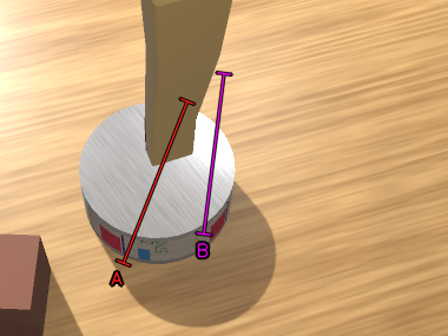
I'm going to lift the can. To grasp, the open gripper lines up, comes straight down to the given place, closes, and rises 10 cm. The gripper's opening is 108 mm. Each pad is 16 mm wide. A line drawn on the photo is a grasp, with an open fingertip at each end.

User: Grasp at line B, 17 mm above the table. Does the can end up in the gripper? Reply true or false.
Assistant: false
